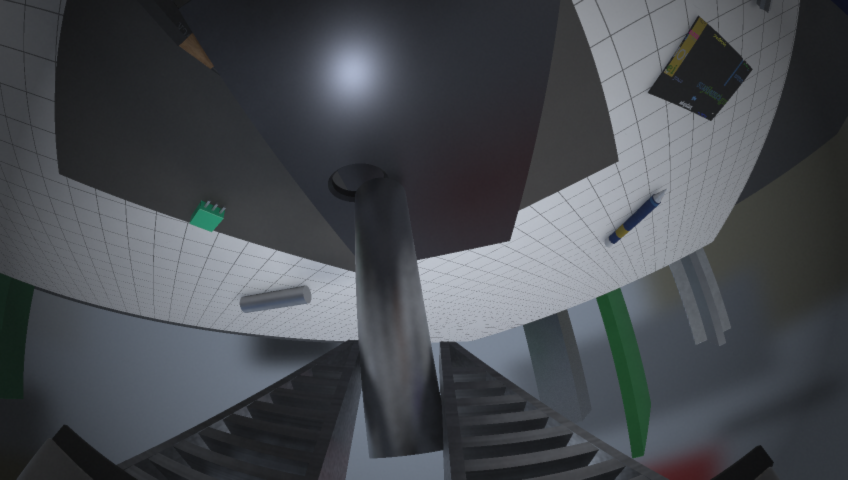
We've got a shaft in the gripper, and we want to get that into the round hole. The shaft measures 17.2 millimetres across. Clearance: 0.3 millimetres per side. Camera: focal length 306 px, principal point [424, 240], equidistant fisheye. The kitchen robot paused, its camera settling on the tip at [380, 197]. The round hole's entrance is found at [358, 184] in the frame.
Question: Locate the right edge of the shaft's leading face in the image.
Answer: [405, 195]
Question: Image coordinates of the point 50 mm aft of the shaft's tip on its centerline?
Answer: [394, 341]
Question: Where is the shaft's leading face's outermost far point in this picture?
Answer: [381, 215]
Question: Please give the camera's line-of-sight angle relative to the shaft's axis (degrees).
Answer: 43 degrees
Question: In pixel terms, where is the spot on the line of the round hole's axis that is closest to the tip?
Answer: [359, 191]
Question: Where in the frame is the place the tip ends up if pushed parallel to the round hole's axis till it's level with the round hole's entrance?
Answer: [379, 190]
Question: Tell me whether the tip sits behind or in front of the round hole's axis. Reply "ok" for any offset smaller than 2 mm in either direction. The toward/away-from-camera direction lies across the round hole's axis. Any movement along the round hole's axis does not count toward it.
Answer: behind
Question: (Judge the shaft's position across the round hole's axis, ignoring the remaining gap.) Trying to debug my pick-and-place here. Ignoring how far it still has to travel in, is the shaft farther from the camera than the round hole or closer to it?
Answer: Farther
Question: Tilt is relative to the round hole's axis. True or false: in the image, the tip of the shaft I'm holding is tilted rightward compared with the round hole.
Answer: True
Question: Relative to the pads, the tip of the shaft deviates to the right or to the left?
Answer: left
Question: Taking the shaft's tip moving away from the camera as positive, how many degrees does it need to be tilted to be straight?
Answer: -11°
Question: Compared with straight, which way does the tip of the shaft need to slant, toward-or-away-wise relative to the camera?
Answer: Toward the camera
